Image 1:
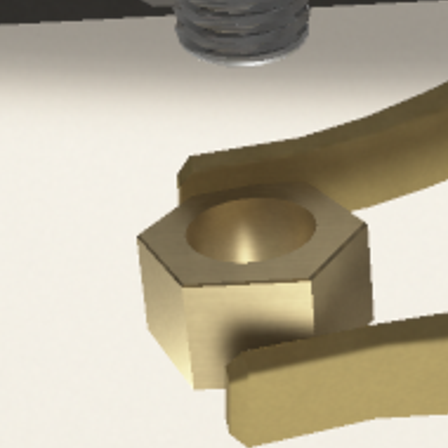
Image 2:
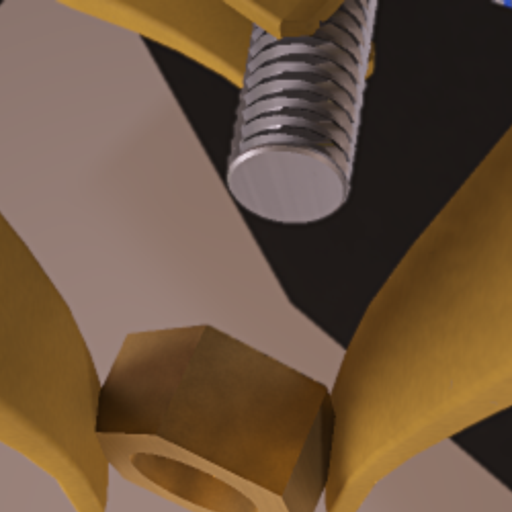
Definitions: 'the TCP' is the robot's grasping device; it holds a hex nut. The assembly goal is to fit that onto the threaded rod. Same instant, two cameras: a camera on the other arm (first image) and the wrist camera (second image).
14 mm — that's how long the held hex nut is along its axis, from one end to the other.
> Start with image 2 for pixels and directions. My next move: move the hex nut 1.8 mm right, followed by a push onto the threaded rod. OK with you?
No. Swing the hex nut's back end 14° right, pivoting on its leading end. Then make that move, and guide it straight on.
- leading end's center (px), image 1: (250, 228)
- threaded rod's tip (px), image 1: (243, 34)
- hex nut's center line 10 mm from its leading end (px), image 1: (257, 299)
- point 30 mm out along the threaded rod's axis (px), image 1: (250, 234)
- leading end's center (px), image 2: (238, 388)
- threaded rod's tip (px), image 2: (286, 189)
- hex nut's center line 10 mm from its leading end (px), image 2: (206, 460)
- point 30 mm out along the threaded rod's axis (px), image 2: (250, 409)
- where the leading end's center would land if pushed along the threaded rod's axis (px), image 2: (271, 188)
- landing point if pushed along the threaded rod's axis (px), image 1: (244, 42)
